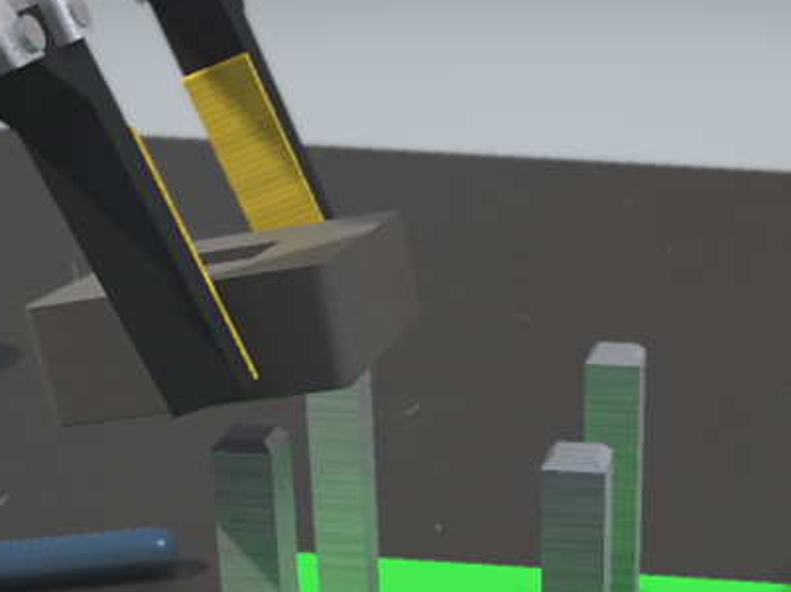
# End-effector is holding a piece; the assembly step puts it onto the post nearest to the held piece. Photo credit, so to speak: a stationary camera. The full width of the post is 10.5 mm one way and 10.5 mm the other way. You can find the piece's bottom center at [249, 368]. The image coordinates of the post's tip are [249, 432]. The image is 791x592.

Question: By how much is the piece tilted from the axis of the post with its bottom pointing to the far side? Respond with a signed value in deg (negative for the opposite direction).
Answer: -7
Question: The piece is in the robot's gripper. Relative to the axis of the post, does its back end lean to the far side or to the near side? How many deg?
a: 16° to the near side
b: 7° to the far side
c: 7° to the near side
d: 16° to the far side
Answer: b
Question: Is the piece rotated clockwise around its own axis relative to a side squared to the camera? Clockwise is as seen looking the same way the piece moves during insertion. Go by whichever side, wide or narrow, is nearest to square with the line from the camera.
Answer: Yes
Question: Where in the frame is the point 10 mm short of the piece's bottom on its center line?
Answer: [235, 310]
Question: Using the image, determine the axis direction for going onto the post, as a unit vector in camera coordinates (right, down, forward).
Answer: [0.00, 0.91, 0.41]
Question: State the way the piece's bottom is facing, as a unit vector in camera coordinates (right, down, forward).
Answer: [0.17, 0.93, 0.33]
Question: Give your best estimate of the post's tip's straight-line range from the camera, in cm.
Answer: 28.9 cm
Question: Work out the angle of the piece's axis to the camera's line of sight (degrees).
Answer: 79°
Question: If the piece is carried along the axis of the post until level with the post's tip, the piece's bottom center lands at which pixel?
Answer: [254, 431]
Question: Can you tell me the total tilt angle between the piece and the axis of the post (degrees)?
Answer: 11°
